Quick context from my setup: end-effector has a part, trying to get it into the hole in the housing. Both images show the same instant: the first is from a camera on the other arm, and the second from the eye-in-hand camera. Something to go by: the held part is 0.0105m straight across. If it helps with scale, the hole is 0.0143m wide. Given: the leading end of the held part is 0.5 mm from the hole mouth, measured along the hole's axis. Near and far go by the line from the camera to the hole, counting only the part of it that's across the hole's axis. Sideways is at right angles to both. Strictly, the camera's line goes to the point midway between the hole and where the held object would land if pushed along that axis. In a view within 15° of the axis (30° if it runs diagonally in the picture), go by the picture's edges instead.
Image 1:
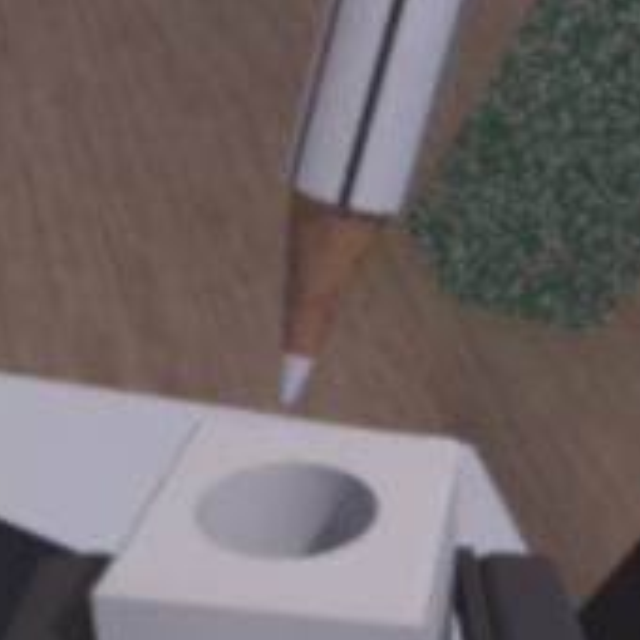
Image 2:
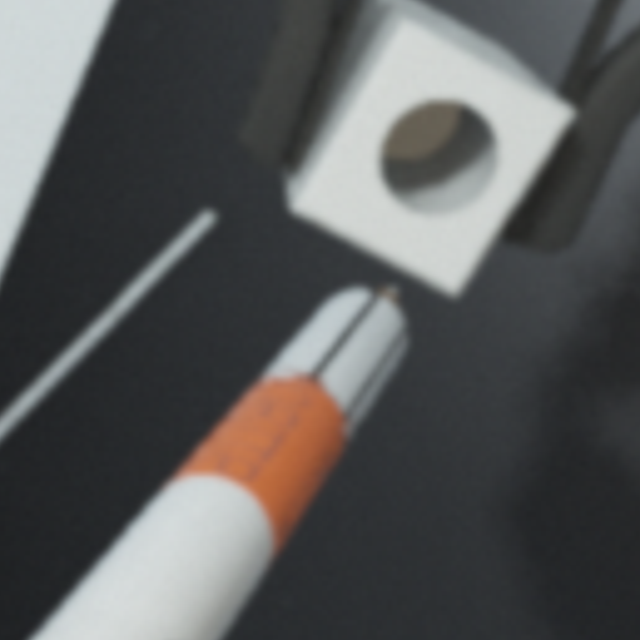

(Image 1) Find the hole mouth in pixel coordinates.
(286, 507)
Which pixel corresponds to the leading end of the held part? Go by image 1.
(285, 401)
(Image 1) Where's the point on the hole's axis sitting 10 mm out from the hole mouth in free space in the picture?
(281, 391)
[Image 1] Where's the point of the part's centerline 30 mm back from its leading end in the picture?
(376, 67)
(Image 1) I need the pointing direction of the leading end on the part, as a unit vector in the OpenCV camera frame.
[-0.26, 0.89, 0.38]
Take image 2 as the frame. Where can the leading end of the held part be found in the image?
(392, 292)
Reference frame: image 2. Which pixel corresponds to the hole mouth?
(438, 158)
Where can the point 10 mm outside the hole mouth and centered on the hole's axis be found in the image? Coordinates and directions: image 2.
(449, 176)
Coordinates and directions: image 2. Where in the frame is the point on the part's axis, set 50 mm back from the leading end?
(296, 420)
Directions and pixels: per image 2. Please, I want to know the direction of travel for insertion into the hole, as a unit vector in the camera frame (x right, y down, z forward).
[0.10, -0.37, 0.92]
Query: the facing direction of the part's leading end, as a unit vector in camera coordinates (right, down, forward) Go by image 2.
[0.38, -0.33, 0.86]
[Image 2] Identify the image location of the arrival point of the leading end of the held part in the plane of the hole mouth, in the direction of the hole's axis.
(392, 291)
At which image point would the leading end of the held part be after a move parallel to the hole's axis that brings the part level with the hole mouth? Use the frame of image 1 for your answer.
(285, 406)
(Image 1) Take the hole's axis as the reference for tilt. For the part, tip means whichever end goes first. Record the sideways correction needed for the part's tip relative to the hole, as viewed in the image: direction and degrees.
Right, 16°
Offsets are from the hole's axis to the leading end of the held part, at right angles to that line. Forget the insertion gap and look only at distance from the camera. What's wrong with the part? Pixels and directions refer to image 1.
Too far from the camera.
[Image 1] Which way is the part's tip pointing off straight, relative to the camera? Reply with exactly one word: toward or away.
toward
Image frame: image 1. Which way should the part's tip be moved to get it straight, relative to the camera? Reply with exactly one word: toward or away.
away
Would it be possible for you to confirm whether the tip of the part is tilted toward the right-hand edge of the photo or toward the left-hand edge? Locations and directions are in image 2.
It is tilted toward the right-hand edge.
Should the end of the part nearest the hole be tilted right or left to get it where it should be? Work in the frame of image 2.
left
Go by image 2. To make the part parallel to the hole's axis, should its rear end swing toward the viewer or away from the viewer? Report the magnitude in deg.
Away, 9°
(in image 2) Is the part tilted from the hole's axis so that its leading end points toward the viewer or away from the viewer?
Away
